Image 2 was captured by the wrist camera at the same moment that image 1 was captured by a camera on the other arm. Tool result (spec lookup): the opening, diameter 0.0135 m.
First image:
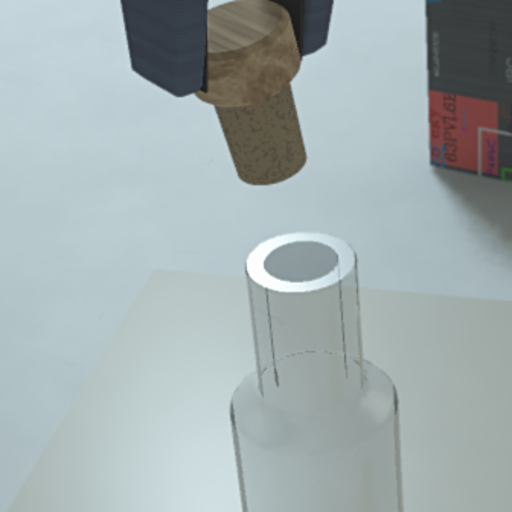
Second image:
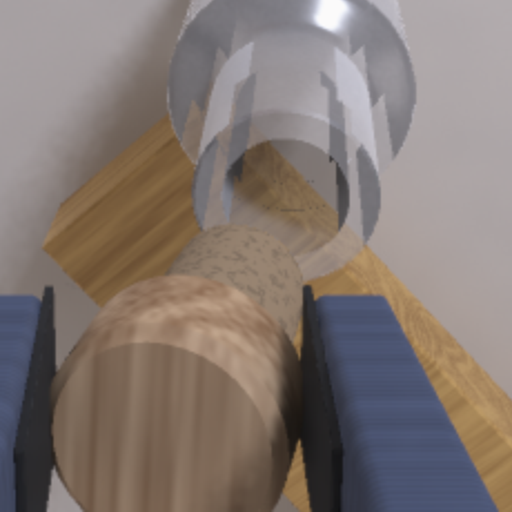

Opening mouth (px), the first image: (300, 261)
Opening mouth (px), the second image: (285, 198)
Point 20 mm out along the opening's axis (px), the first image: (292, 163)
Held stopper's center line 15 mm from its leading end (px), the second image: (199, 366)
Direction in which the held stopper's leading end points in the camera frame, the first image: [0.25, 0.73, 0.63]
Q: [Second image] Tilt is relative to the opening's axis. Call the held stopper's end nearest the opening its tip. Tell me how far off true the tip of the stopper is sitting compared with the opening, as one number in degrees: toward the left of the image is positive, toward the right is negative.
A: -9°
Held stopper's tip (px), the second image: (238, 287)
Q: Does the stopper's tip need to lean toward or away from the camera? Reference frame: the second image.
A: It needs to lean toward the camera.
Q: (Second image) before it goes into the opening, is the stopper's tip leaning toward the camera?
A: no
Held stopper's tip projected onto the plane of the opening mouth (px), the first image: (282, 268)
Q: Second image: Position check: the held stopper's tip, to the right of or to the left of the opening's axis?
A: Left
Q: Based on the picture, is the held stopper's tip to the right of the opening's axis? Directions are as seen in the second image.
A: No
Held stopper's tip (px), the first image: (271, 164)
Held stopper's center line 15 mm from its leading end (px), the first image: (250, 89)
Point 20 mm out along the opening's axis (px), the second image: (281, 288)
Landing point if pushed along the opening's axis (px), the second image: (249, 191)
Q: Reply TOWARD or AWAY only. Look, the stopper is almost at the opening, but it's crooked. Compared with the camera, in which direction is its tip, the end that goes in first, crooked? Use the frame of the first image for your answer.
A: AWAY
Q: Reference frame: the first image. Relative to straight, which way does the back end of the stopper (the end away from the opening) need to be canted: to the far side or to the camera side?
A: Far side
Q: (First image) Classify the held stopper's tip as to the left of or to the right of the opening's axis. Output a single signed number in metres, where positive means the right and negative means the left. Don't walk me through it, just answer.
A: -0.0034
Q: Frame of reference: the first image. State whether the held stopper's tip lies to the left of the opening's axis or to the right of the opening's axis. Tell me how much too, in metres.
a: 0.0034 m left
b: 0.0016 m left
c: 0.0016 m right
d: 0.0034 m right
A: a
